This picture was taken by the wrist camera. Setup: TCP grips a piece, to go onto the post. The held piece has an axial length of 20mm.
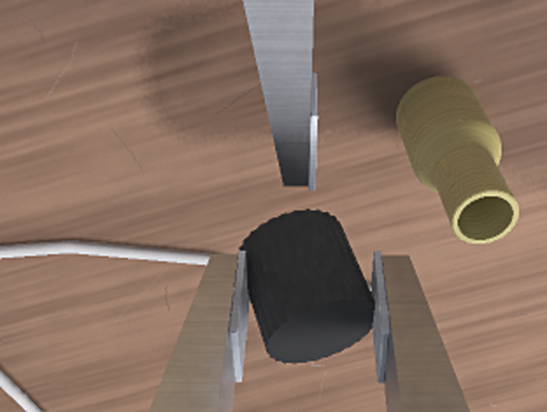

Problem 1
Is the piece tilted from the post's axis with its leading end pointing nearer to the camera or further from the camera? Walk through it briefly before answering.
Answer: Leading end at (290, 244)
10 mm back along its center line: (306, 286)
If it were straight, that would be at (293, 280)
The difference has a component of 12.2 px further from the camera
At about 4.03 px/mm, that's 12.2 / 4.03 = 3.0 mm
Its rear end leans asin(3.0 / 10) = 17° that way, so its leading end points nearer to the camera
Final answer: Nearer
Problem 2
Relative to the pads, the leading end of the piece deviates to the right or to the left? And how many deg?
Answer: Left, 18 degrees
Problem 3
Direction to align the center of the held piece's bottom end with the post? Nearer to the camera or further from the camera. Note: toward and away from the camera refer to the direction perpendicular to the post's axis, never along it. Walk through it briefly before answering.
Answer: Leading end at (290, 244), post at (485, 218)
Gap along the axis ≈ 13.2 mm
Pushed straight on, it lands at (286, 204)
Its miss has a component of 67.4 px nearer to the camera
Scale that way ≈ 3.62 px/mm
Offset = 67.4 / 3.62 = 18.6 mm
Final answer: Further
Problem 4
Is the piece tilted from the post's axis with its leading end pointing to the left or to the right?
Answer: Left
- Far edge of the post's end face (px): (489, 243)
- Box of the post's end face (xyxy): [451, 191, 519, 244]
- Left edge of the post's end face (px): (452, 227)
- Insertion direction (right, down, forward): [-0.08, -0.59, 0.80]
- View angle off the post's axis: 42 degrees
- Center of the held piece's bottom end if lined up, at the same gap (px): (503, 258)
